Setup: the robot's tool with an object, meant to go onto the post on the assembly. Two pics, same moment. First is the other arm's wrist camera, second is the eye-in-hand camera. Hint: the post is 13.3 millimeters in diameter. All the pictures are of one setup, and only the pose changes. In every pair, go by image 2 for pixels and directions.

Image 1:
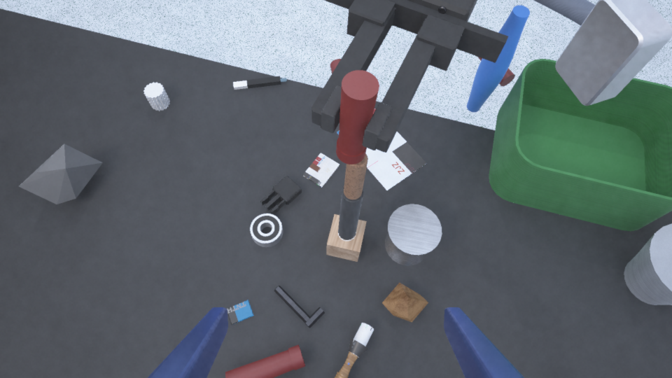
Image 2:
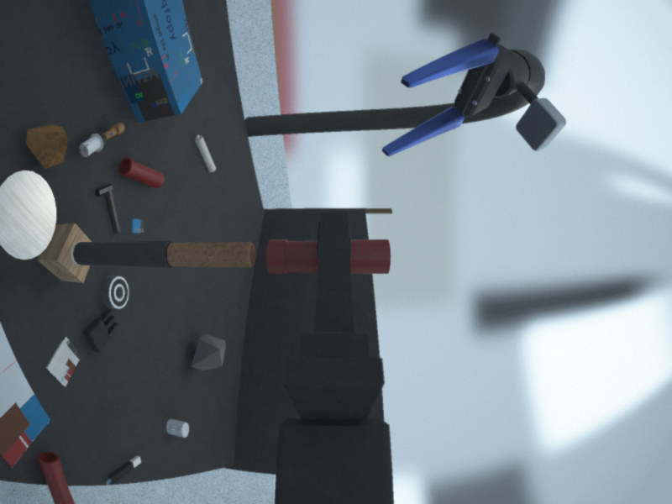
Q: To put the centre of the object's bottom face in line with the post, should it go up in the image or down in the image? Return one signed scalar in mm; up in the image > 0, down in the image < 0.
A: 0.9

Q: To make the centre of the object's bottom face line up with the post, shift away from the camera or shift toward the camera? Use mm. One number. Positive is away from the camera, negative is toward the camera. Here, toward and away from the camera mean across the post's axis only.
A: -4.7

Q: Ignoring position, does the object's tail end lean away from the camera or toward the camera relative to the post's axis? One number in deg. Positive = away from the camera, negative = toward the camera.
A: -1

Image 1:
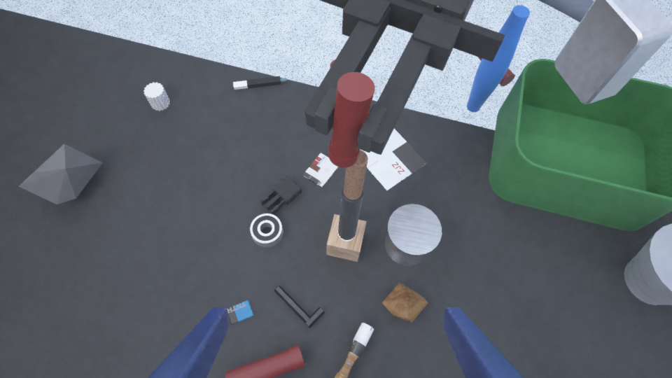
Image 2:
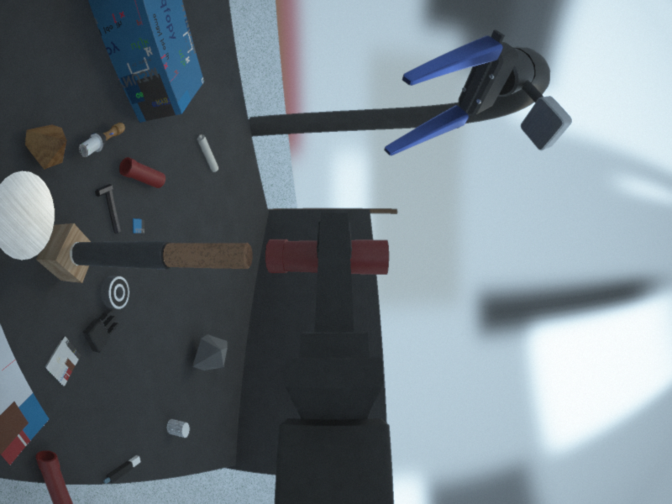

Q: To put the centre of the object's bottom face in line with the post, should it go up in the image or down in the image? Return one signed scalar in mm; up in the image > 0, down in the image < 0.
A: 0.0

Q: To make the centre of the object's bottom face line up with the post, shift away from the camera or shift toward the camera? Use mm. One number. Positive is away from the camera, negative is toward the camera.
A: -10.1

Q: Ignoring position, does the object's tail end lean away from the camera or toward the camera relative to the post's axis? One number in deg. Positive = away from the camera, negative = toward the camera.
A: -4

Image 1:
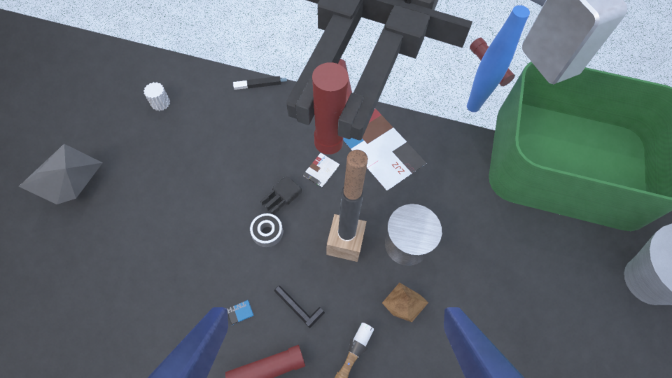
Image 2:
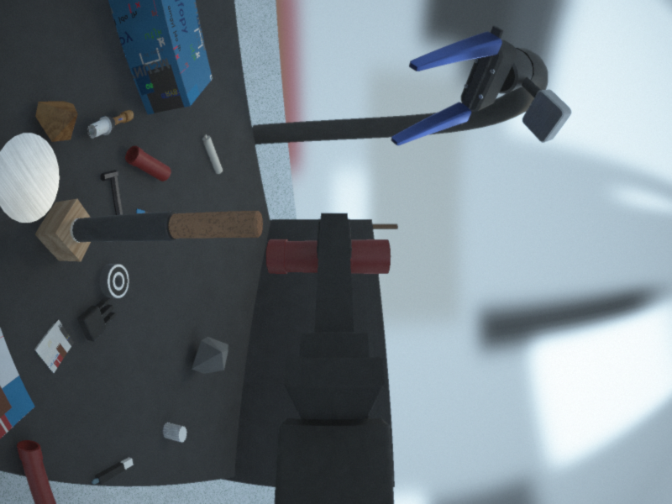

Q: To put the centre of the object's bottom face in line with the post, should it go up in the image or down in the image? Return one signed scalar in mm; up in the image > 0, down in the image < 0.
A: 16.6

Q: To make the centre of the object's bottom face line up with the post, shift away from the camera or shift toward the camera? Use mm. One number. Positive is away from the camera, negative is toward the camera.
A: -12.2

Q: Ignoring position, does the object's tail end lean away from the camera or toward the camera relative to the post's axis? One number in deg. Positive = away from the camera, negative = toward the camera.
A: 0

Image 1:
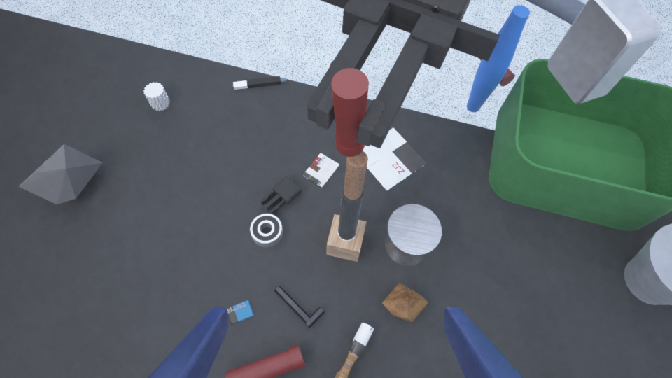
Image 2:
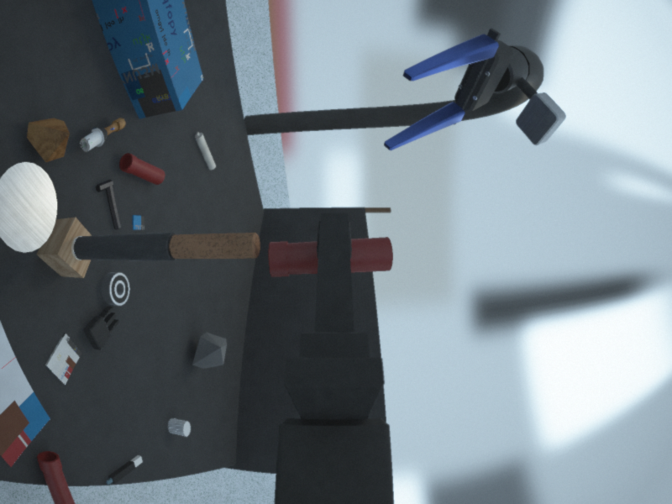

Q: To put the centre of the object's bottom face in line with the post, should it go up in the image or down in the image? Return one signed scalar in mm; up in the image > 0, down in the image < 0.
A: 7.3

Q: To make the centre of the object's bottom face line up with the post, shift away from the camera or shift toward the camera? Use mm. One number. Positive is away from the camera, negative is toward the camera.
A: -2.6

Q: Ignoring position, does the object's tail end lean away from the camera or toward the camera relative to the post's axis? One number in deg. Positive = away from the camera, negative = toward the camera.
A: 4

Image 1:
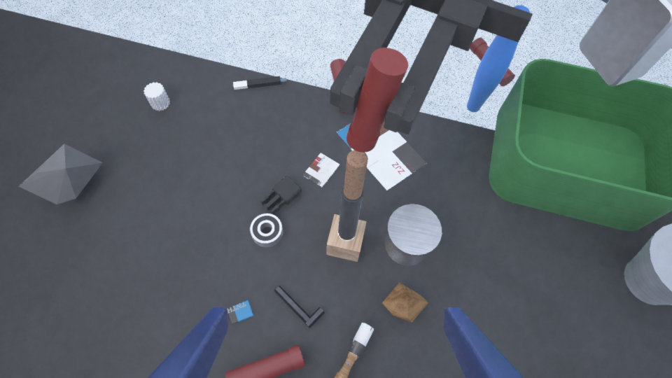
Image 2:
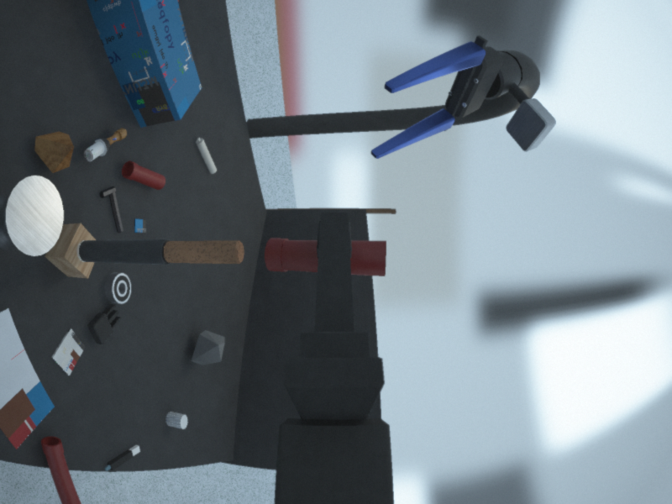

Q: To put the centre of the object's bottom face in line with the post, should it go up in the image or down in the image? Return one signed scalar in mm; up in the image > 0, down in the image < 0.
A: 1.2

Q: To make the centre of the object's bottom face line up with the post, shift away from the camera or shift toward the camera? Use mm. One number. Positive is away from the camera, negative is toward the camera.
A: 1.3

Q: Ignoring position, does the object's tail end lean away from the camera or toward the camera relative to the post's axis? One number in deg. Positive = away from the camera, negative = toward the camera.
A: -9
